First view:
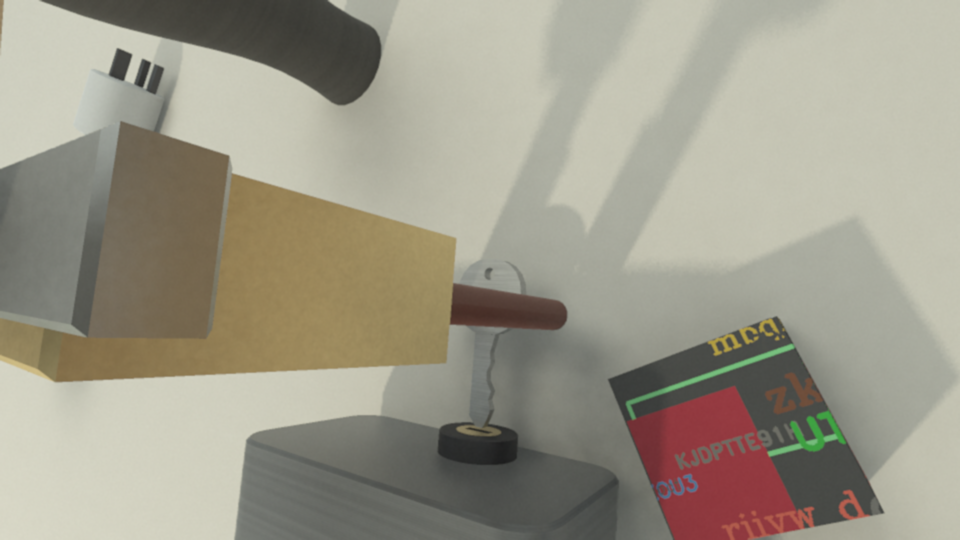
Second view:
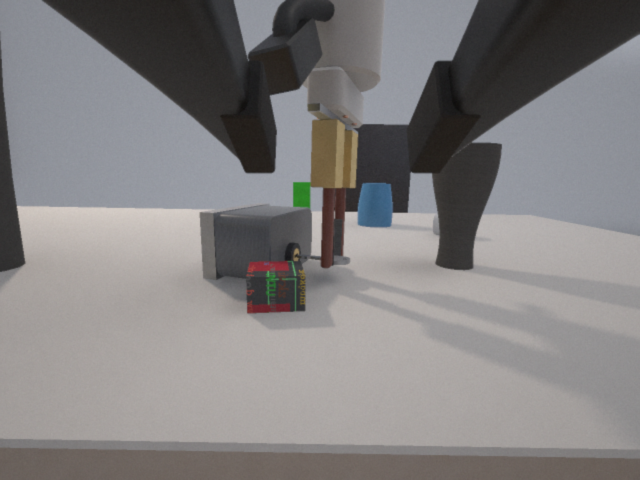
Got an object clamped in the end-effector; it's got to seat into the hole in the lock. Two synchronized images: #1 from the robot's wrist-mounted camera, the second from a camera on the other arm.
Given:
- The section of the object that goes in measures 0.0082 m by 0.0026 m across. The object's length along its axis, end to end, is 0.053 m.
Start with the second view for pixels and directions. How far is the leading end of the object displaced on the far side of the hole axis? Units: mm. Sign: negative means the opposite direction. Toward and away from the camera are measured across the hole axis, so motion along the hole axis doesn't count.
-0.4

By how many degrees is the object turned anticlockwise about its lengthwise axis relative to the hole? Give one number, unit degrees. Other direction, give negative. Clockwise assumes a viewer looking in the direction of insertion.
-2.0

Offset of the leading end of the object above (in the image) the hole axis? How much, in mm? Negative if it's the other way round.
-0.5

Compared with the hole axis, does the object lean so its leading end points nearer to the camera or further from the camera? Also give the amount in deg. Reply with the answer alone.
0.0 deg

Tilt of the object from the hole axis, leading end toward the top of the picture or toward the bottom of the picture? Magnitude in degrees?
0.0 deg
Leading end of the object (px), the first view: x=481, y=426
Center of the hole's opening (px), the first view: x=478, y=430
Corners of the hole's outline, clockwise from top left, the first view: x=464, y=428, x=470, y=427, x=493, y=432, x=487, y=434
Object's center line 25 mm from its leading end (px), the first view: x=487, y=347
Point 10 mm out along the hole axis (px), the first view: x=481, y=398
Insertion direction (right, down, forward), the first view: [-0.08, 0.99, -0.10]
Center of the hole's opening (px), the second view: x=296, y=255
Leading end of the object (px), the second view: x=297, y=256
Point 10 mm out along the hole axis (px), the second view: x=305, y=256
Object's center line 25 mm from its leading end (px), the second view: x=321, y=258
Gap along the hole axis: 1.2 mm
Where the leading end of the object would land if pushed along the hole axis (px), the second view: x=296, y=256
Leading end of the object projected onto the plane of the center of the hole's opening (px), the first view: x=480, y=430

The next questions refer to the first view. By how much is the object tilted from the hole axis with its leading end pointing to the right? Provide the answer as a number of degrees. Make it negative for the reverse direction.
0.0

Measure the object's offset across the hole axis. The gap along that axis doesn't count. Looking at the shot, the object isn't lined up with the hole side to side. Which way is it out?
Right

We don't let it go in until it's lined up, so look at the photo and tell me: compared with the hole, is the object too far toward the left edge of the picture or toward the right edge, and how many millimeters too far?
Toward the right edge, 0.7 mm
